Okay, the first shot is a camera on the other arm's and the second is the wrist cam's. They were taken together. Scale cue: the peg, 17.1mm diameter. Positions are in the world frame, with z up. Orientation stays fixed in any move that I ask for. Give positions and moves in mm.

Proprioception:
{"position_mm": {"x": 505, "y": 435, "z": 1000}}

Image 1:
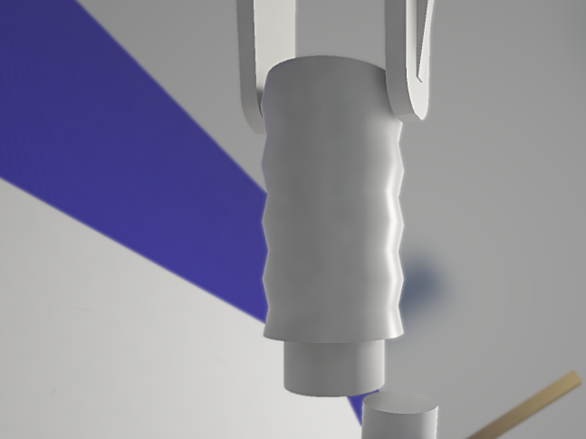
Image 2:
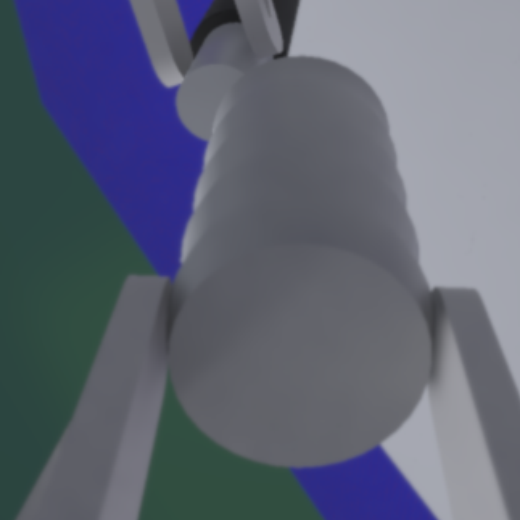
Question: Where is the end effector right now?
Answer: {"x": 505, "y": 435, "z": 1000}
